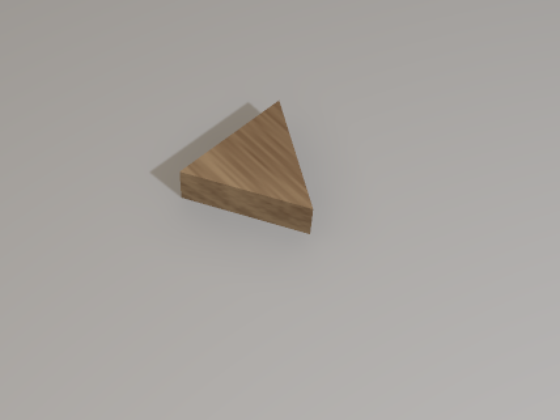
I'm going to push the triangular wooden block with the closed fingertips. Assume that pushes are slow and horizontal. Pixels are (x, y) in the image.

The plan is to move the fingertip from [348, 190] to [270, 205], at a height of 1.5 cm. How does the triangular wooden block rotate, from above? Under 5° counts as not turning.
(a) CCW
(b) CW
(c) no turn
b
